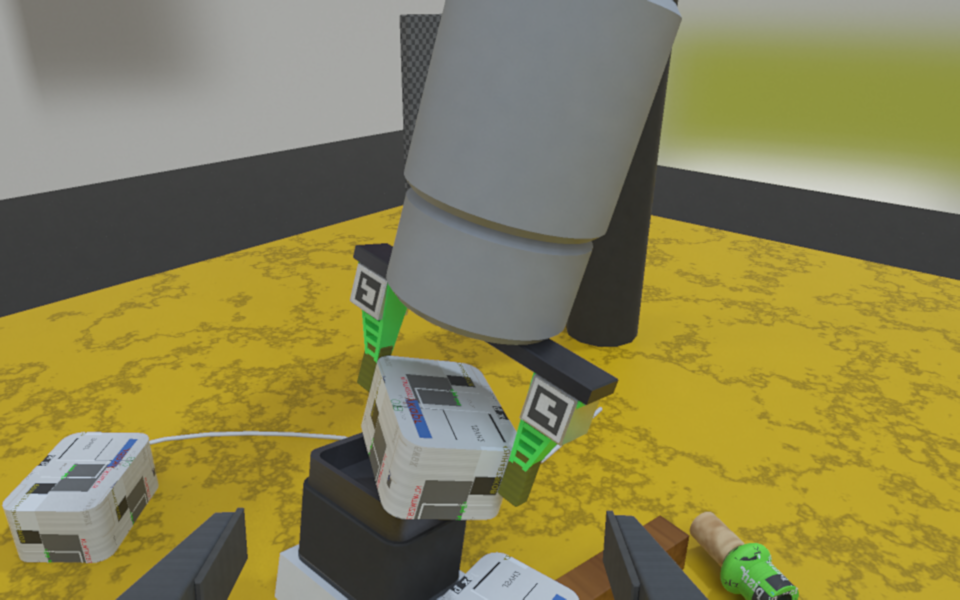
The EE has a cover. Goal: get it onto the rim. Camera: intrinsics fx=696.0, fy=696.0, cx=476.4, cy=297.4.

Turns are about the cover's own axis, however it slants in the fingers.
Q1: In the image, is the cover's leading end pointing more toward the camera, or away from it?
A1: Away
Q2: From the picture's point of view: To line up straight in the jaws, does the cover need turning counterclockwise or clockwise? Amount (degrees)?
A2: Counterclockwise, 31°
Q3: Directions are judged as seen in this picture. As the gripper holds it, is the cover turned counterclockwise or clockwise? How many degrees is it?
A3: Clockwise, 31°
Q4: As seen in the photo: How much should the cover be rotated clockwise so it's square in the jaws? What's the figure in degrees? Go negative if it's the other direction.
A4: -31
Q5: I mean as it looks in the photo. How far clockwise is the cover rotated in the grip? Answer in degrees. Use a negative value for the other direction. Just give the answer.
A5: 31
